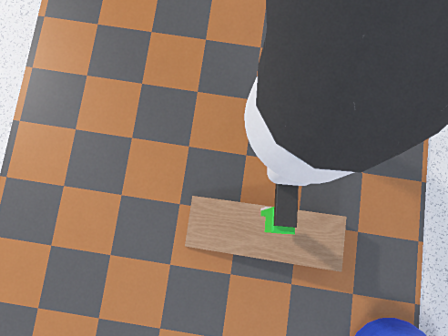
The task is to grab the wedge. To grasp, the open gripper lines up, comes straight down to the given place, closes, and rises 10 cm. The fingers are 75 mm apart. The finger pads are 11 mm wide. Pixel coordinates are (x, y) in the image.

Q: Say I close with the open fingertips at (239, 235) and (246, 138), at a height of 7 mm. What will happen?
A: A finger hits the wedge on the way in.
